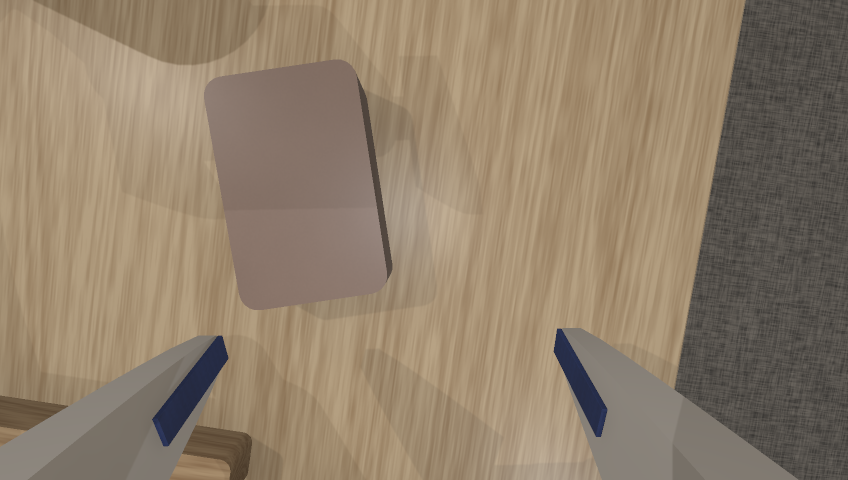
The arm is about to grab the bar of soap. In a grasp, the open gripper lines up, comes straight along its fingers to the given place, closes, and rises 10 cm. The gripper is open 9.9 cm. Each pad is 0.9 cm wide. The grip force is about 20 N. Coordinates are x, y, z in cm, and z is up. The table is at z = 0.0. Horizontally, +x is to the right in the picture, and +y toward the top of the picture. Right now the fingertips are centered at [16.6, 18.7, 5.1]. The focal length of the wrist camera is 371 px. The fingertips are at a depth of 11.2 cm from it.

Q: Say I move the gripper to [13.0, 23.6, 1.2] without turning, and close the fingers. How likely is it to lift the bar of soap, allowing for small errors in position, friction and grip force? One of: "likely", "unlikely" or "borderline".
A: likely

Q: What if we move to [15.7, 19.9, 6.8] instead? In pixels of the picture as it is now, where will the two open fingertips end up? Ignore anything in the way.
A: [153, 323] and [543, 315]

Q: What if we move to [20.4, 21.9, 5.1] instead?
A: [351, 239] and [685, 233]

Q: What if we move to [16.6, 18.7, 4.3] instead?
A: [239, 337] and [545, 331]

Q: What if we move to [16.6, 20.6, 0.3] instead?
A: [283, 264] and [515, 260]

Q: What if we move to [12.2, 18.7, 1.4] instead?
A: [164, 314] and [411, 309]

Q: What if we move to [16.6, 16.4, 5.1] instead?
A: [228, 421] and [553, 414]

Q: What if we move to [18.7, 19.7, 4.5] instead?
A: [299, 310] and [612, 304]
